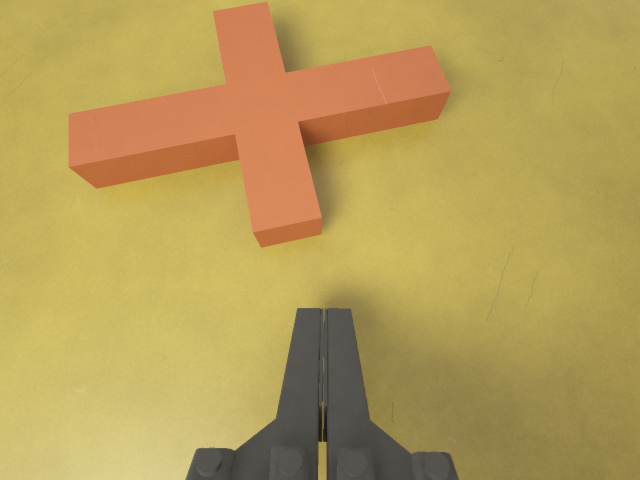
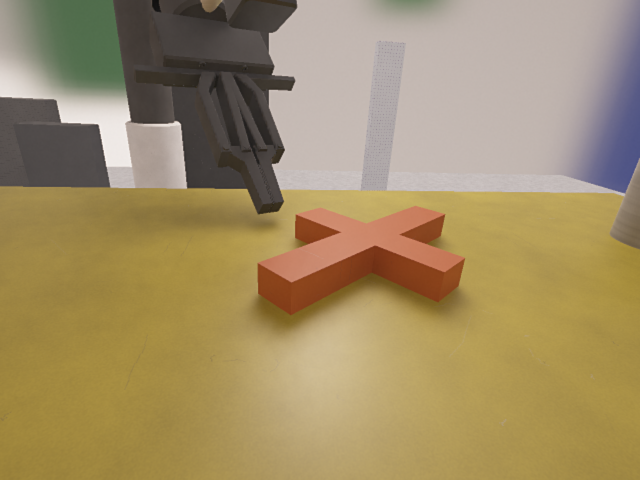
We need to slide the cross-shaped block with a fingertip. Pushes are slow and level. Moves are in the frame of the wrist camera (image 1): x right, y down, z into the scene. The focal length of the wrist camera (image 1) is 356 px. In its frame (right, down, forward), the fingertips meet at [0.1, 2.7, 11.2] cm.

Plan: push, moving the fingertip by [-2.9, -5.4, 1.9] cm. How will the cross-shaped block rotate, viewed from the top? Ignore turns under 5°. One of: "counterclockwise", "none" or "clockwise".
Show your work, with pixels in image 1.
The push goes from [323, 325] to [244, 165].
In image 1, it goes mostly up.
The center of mass is at [264, 116].
The push's line passes left of the center of mass.
Pushing up, left of the center of mass, turns it clockwise.
Answer: clockwise

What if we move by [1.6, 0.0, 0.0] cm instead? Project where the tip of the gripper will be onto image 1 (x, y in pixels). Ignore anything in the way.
[374, 325]
